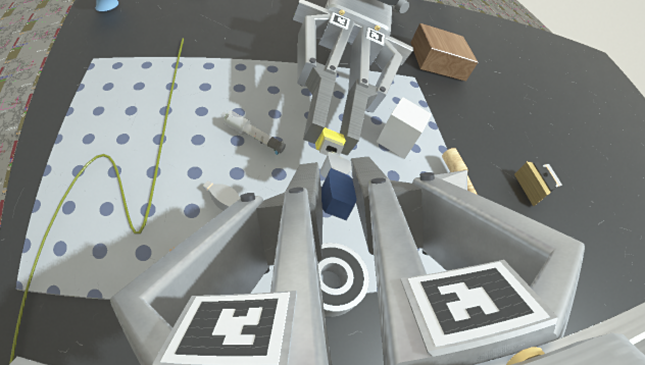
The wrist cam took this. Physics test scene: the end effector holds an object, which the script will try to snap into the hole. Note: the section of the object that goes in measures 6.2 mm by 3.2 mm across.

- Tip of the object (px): [334, 155]
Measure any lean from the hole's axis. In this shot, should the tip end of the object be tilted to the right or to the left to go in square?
It should be tilted to the left.
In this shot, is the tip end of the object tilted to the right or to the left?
It's tilted to the right.
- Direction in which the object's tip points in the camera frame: [-0.04, -0.41, 0.91]
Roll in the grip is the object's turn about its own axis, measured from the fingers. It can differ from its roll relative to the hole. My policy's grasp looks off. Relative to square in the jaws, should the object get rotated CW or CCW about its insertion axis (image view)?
CCW
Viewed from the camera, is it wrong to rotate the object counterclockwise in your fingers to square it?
No
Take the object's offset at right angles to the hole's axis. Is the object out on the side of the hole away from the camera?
No
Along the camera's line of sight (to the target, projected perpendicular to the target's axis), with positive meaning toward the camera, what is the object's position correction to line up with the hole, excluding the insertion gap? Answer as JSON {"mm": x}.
{"mm": -1.8}
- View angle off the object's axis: 20.8°
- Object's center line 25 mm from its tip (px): [336, 173]
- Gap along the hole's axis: 15.3 mm
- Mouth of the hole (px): [331, 149]
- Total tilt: 2.8°
